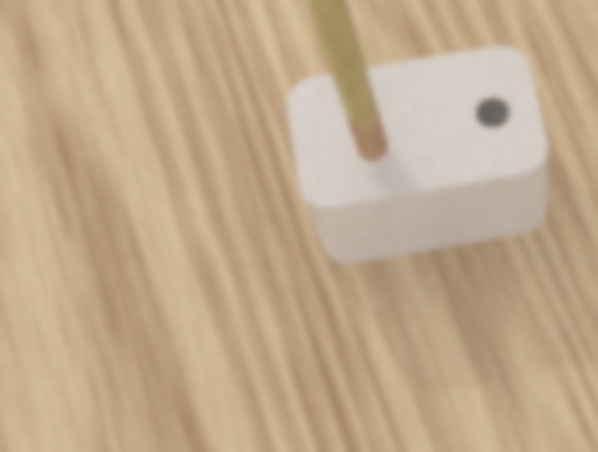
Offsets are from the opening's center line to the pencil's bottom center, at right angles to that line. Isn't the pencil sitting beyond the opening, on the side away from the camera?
No

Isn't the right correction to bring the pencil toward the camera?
No

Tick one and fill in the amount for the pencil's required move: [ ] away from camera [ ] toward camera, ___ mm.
Away from camera, 6 mm

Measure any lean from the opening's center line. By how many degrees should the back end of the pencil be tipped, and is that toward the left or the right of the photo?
2°, toward the right.

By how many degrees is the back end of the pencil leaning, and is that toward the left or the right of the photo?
2°, toward the left.

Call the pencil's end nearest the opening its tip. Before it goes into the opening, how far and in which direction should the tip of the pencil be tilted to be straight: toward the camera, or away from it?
3° away from the camera

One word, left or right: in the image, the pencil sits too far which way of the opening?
left

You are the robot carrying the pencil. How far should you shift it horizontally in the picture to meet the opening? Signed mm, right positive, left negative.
+28 mm
